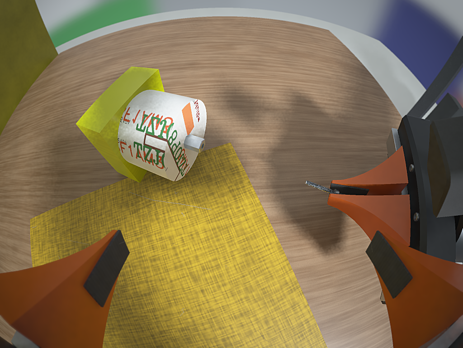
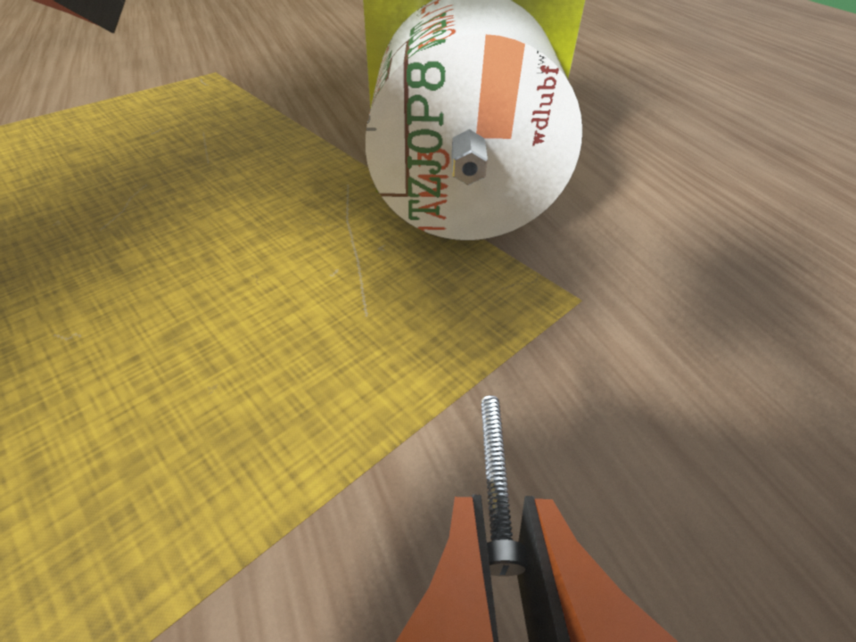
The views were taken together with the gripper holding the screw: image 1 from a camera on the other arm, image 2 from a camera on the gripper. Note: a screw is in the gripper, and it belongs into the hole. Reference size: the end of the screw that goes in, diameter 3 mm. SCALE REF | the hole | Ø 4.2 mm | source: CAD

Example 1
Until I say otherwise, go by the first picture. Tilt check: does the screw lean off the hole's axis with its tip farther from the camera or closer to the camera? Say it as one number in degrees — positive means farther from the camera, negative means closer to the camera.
0.0
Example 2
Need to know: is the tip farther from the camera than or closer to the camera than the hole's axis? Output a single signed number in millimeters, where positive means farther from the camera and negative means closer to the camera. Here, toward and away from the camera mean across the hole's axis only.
0
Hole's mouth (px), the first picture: (202,146)
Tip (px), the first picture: (305,182)
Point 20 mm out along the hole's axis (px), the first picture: (229,155)
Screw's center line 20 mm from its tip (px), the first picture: (331,191)
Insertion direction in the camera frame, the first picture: [-0.93, -0.33, 0.13]
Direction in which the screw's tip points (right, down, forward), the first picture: [-0.93, -0.34, 0.13]
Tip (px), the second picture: (490,400)
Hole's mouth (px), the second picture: (469,169)
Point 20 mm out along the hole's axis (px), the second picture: (473,211)
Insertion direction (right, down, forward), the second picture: [0.02, -0.72, 0.69]
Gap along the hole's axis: 74 mm
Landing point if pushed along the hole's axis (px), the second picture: (469,167)
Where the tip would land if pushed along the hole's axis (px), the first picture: (202,145)
